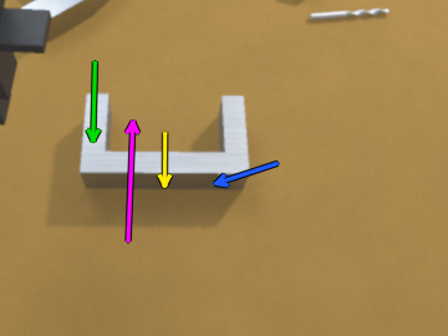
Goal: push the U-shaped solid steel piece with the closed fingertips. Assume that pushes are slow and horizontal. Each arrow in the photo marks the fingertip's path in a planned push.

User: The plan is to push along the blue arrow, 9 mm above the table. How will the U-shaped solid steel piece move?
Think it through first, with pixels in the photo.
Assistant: The push goes from (276, 163) to (216, 183).
In the photo, it goes mostly left.
The center of mass is at (164, 153).
The push's line passes below the center of mass.
Pushing left, below the center of mass, turns it clockwise.
Answer: It slides, and turns clockwise by about 10° (seen from above).
